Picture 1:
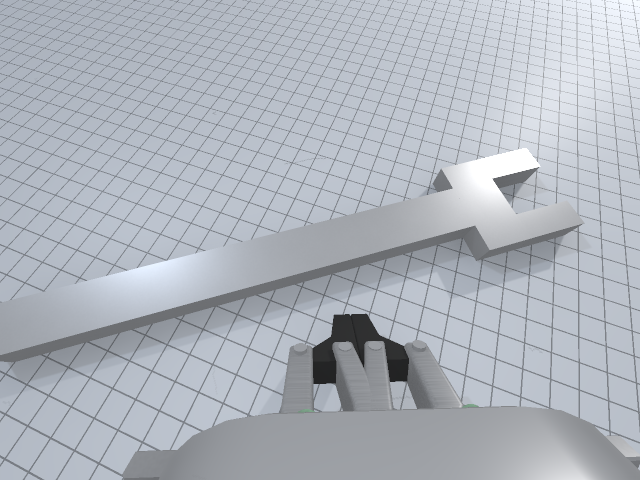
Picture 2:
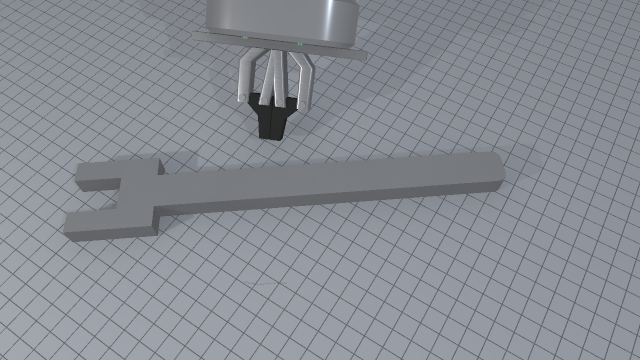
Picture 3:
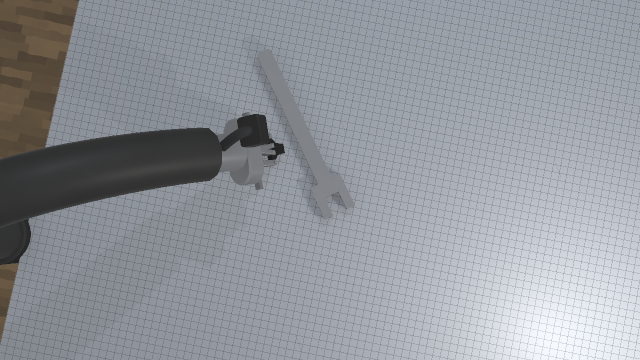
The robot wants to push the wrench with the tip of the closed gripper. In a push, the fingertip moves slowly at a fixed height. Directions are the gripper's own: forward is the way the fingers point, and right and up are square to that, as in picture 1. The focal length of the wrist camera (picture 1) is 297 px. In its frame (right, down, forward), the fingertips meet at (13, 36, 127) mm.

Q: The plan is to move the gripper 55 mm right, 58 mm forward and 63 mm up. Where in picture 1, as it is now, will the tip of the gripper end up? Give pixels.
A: (438, 164)

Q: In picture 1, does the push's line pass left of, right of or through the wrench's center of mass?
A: Right of it

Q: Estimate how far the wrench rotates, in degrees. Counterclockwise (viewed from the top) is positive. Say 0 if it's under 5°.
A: 16

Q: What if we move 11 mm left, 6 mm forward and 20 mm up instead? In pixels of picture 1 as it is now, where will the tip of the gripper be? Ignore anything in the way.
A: (322, 276)
